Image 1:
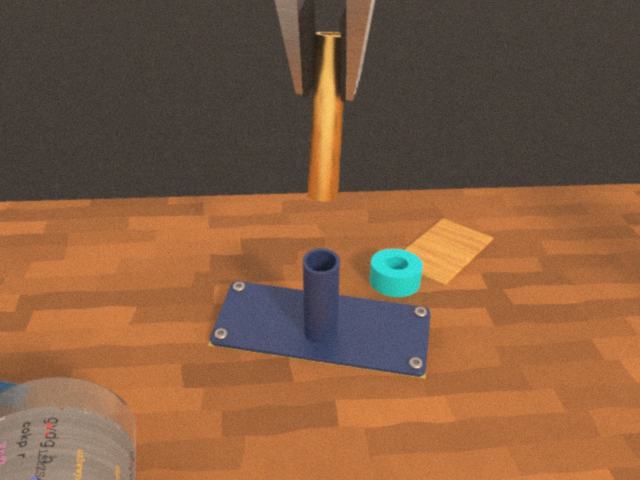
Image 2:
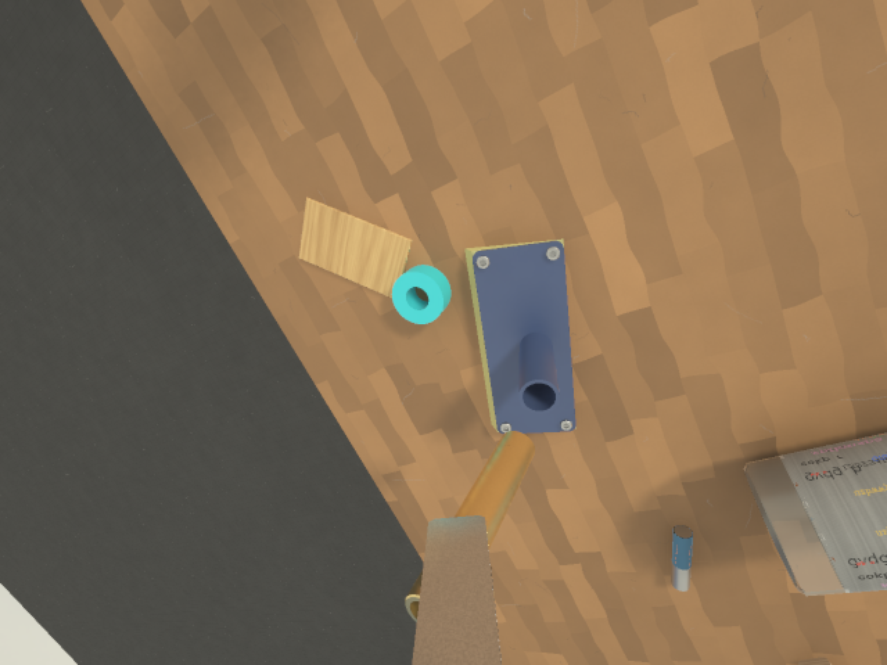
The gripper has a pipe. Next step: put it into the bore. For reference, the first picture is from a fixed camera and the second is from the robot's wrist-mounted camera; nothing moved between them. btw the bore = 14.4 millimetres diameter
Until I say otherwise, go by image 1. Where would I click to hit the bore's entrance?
[321, 261]
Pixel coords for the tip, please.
[322, 196]
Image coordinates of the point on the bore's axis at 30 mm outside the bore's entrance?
[321, 212]
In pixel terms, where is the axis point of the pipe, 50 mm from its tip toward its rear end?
[328, 85]
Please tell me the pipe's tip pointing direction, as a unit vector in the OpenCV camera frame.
[-0.05, 0.91, 0.40]
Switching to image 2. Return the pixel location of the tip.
[517, 445]
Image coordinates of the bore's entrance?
[539, 397]
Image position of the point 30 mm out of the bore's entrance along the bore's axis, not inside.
[541, 439]
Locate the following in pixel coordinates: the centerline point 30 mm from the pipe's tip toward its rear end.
[487, 502]
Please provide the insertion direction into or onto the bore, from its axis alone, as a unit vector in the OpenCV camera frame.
[0.16, -0.40, 0.90]
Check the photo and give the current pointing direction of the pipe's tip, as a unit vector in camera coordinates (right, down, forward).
[0.46, -0.42, 0.78]
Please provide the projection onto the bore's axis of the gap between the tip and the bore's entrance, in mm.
32 mm
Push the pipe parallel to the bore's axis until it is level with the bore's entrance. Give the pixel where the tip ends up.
[518, 400]
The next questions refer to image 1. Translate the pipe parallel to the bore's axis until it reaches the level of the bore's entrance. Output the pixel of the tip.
[322, 247]
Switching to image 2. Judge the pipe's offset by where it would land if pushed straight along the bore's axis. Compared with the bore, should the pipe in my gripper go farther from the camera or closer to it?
It should go closer to the camera.
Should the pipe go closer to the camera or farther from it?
Closer
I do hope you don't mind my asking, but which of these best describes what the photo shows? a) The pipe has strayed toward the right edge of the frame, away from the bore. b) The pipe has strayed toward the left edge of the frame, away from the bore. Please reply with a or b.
b
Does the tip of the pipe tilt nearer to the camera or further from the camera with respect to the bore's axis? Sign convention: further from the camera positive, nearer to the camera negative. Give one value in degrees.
-2
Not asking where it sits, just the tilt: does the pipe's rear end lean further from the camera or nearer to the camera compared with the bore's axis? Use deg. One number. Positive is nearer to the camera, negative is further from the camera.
-2
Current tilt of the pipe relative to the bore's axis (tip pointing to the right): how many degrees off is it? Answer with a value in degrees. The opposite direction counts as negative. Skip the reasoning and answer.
18
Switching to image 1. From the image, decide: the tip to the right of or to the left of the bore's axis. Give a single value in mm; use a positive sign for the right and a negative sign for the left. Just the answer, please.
0
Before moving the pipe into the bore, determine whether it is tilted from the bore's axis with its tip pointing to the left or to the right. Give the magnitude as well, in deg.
left, 3°
